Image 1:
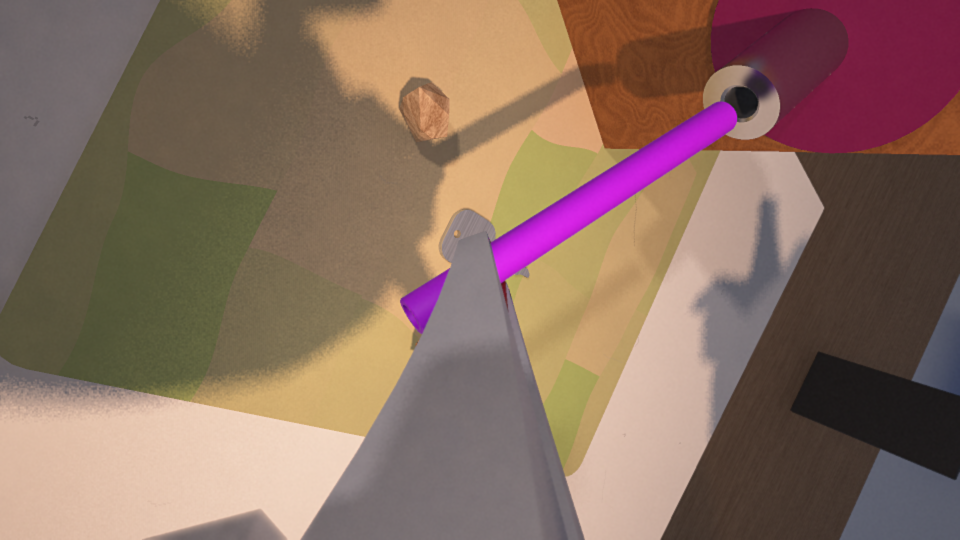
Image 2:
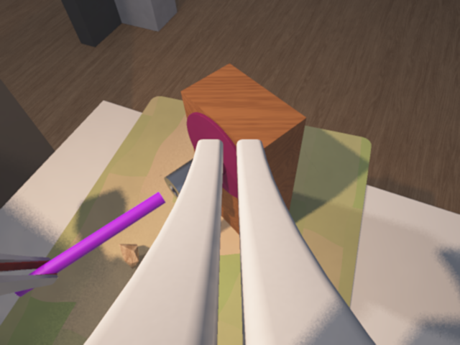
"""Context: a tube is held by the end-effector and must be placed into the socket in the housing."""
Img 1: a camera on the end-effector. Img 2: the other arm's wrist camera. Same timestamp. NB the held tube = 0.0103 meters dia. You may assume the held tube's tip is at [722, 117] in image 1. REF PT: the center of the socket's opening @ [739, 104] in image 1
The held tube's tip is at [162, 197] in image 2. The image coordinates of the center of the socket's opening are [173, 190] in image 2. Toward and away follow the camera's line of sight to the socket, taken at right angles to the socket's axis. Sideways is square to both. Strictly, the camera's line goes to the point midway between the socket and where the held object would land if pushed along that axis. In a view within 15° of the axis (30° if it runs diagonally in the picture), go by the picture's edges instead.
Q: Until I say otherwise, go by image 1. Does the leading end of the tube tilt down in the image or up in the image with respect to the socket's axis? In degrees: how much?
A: down, 6°
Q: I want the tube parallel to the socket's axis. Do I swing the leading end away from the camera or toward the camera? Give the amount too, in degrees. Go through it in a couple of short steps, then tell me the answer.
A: Leading end at [722, 117]
50 mm back along its center line: [609, 189]
If it were straight, that would be at [621, 202]
The difference has a component of 0.5 px away from the camera
At about 2.2 px/mm, that's 0.5 / 2.2 = 0.2 mm
Its back end leans asin(0.2 / 50) = 0° that way
So: 0°
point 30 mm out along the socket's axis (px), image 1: [684, 150]
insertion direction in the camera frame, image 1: [0.73, -0.59, 0.34]
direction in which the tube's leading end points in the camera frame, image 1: [0.80, -0.51, 0.33]
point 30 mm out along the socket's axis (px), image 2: [141, 213]
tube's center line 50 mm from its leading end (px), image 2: [104, 234]
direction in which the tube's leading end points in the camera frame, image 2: [0.81, -0.53, 0.25]
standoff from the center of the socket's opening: 10.3 mm
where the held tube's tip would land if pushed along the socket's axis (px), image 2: [173, 189]
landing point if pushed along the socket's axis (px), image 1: [740, 101]
